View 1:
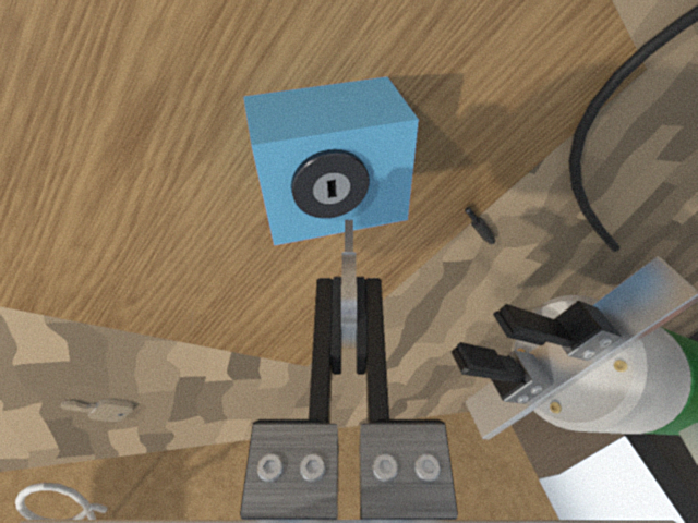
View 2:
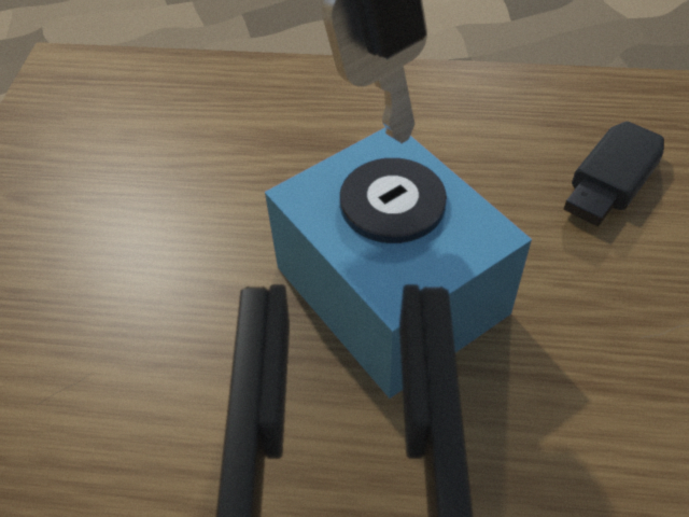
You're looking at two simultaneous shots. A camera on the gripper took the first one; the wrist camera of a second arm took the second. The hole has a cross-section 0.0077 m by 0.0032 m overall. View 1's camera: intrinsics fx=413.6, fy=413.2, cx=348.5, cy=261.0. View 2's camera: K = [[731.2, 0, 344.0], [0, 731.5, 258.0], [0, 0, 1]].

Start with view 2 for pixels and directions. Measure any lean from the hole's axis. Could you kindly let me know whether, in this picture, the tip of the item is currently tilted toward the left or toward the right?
The tip is tilted toward the right.
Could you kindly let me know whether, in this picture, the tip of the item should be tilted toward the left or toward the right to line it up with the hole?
The tip should be tilted toward the left.
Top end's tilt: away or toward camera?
away
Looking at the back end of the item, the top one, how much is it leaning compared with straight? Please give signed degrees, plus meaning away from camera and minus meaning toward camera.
+8°
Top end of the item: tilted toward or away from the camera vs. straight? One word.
away
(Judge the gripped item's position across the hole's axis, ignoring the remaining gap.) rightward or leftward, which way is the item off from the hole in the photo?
rightward
